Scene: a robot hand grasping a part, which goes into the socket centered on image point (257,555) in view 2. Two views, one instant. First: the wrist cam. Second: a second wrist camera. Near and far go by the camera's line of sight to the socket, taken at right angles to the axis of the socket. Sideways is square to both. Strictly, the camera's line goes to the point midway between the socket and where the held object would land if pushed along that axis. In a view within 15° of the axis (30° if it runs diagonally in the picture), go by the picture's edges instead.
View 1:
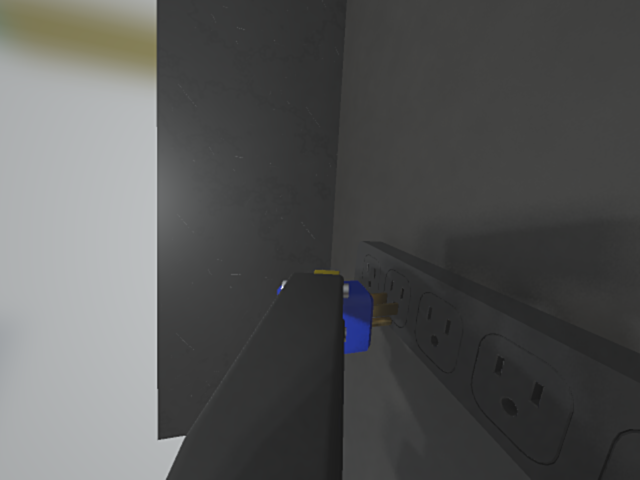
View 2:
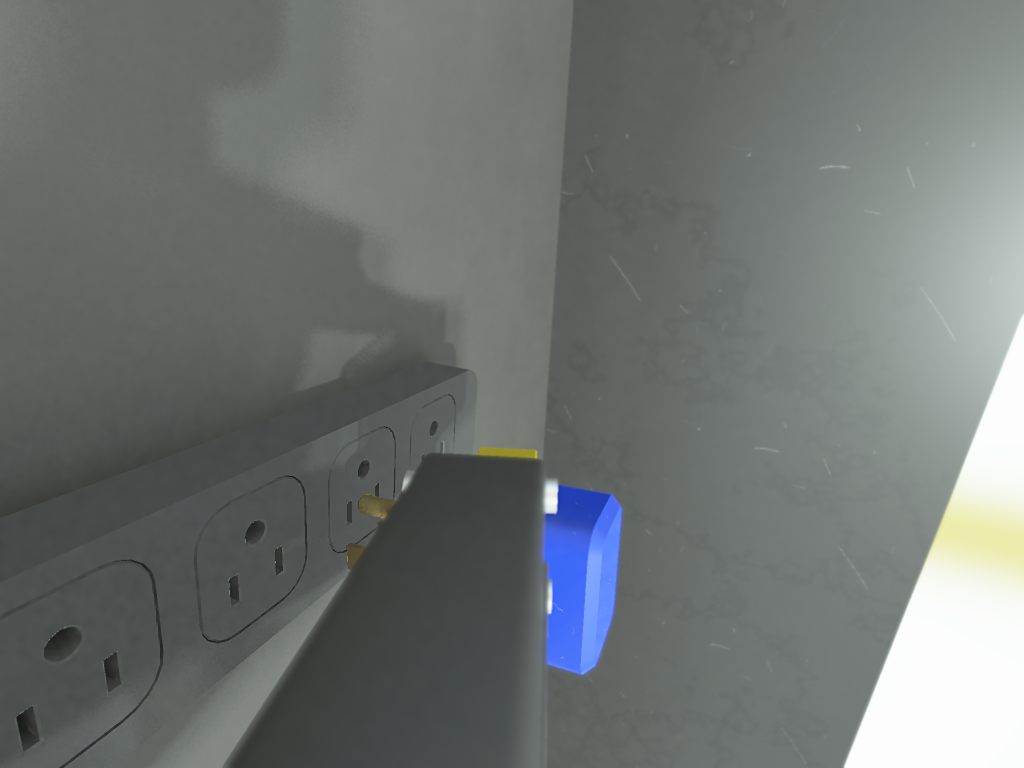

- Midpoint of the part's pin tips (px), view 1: (391, 311)
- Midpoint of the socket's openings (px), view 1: (435, 330)
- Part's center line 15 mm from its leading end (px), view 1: (366, 313)
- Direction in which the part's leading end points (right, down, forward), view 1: [0.97, -0.03, 0.23]
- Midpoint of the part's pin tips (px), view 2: (363, 524)
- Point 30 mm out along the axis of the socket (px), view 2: (367, 598)
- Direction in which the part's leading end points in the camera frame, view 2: [-0.93, -0.11, 0.35]
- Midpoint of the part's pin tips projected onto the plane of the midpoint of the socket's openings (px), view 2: (324, 511)
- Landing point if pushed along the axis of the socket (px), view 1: (410, 310)
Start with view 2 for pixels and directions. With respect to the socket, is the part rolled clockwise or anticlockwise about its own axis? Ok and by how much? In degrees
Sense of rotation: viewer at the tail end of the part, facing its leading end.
Clockwise, 1.7 degrees
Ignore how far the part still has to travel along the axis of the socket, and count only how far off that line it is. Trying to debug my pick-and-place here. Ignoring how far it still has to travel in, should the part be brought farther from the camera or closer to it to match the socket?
Closer
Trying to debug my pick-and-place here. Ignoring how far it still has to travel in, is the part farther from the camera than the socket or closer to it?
Farther
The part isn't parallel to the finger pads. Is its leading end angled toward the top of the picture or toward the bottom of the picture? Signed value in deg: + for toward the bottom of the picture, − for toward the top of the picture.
0.0
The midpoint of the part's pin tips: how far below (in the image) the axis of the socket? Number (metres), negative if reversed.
-0.0143
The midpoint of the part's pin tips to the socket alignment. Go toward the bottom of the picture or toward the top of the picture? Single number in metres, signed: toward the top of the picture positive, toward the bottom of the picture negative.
-0.0143
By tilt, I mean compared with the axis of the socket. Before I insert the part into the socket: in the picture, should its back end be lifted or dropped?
Dropped
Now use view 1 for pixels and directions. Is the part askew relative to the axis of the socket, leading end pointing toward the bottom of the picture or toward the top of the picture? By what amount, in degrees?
Up, 2.5 degrees
